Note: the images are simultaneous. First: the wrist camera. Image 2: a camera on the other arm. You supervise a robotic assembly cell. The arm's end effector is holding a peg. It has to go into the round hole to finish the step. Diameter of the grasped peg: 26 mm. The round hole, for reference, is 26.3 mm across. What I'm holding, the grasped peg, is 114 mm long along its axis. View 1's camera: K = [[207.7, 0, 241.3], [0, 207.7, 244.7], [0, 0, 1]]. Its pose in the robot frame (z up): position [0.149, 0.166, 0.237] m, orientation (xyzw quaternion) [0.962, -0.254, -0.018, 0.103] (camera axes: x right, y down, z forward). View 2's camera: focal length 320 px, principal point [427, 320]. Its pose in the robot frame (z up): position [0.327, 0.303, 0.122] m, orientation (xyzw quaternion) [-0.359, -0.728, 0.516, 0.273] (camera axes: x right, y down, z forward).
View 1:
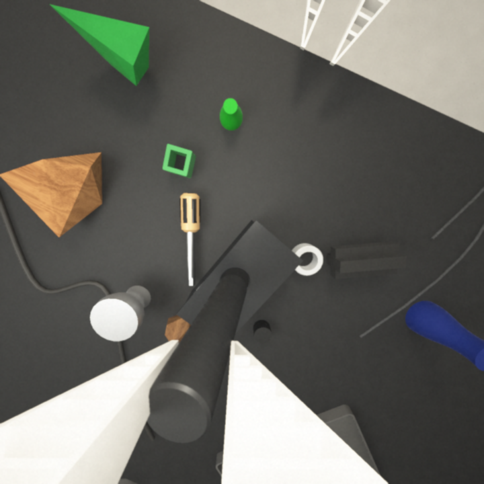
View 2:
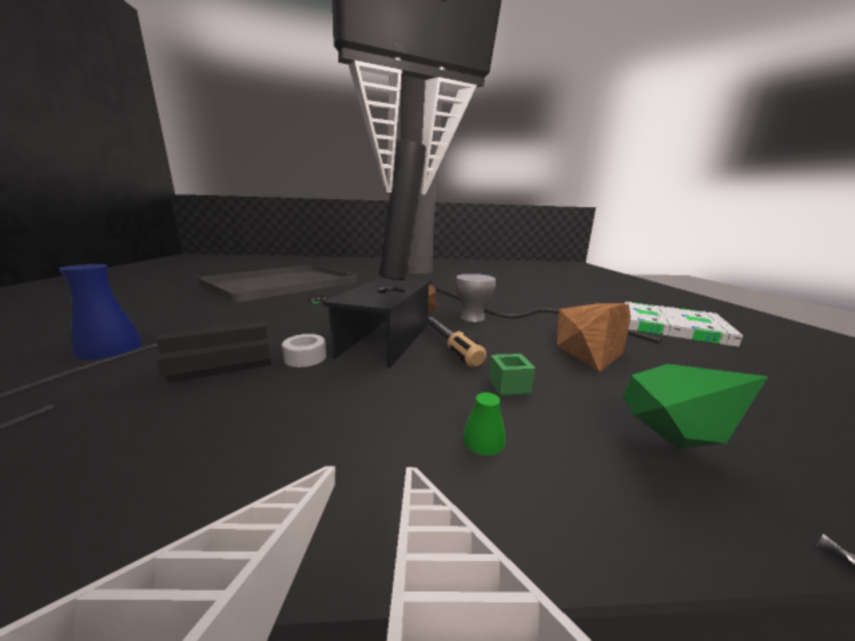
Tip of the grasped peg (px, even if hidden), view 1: [232, 288]
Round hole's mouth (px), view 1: [235, 282]
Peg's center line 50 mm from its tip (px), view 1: [218, 318]
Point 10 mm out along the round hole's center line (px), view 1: [234, 286]
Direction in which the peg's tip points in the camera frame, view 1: [0.14, -0.20, 0.97]
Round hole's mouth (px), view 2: [390, 290]
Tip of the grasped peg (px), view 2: [392, 277]
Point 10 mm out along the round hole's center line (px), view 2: [390, 279]
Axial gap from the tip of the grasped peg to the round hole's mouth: 12.1 mm
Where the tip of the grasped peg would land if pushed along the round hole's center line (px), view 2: [392, 290]
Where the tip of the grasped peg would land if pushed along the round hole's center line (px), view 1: [232, 282]
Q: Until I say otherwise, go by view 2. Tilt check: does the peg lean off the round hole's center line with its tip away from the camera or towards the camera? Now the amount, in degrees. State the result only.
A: Towards, 2.4°
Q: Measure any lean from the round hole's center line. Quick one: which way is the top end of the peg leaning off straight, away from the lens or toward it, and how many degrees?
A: Away from the lens, 2.4°
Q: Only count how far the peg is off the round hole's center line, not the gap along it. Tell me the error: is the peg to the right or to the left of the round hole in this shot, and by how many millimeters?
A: To the right, 1.8 millimeters
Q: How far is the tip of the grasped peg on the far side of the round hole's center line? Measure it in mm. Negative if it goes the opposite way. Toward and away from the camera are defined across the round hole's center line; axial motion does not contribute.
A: 1.1
